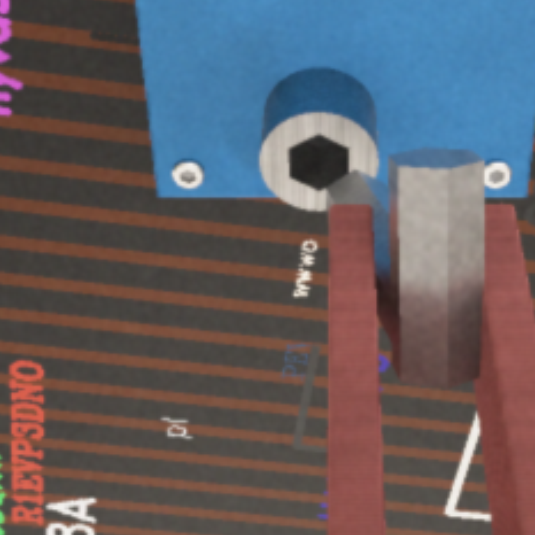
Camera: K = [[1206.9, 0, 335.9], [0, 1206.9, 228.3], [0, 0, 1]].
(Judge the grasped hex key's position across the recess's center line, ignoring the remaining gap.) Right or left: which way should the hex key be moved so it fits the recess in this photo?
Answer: left

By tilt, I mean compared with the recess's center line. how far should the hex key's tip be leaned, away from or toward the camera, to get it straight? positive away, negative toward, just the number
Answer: -22°

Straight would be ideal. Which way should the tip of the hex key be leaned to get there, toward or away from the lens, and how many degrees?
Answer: Toward the lens, 22°

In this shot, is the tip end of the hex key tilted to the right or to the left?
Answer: It's tilted to the left.

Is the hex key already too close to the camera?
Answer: Yes

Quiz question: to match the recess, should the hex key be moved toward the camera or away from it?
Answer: Away from it
